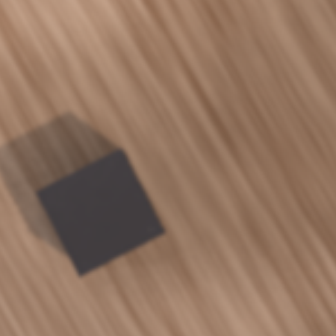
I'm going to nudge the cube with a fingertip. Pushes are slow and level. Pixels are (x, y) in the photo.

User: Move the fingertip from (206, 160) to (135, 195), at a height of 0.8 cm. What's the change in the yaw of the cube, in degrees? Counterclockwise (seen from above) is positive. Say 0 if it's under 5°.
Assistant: 0
